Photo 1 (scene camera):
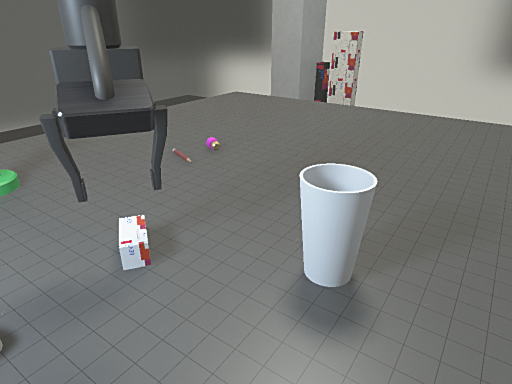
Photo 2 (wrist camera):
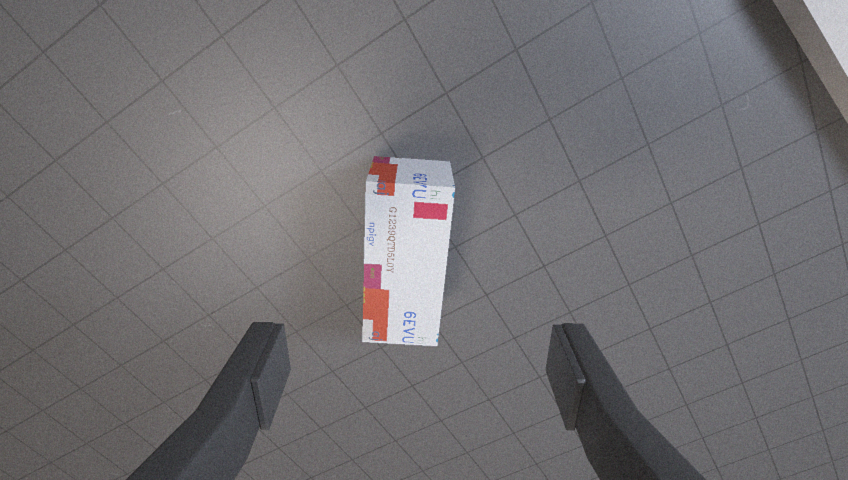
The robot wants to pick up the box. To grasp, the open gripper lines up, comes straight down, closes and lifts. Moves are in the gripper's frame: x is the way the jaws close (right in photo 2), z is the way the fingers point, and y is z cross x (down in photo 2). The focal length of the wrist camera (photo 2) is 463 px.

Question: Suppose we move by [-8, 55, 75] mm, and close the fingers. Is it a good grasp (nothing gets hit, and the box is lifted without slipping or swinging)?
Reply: No

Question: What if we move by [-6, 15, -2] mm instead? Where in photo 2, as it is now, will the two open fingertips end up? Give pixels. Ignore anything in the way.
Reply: [272, 393] and [522, 393]

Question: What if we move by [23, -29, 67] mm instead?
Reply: [387, 162] and [574, 163]

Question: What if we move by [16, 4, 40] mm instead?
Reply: [365, 279] and [563, 280]

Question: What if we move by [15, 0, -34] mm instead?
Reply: [320, 458] and [665, 458]
